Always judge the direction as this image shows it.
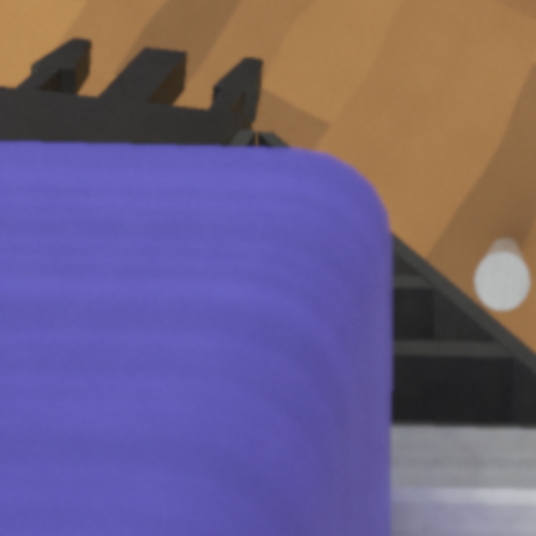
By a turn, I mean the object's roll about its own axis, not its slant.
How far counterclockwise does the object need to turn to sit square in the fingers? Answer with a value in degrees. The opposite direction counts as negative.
5
